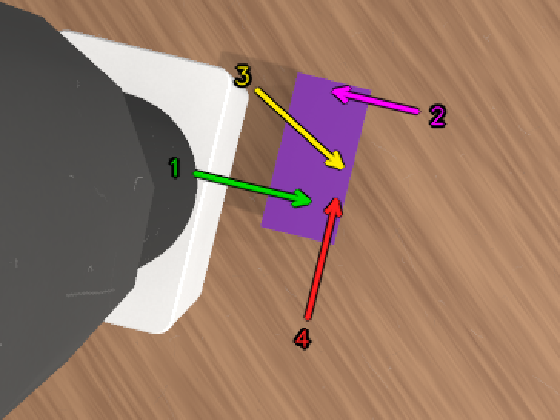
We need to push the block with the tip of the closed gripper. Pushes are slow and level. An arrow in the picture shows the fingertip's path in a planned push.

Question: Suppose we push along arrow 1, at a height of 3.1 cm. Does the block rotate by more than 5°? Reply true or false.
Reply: true
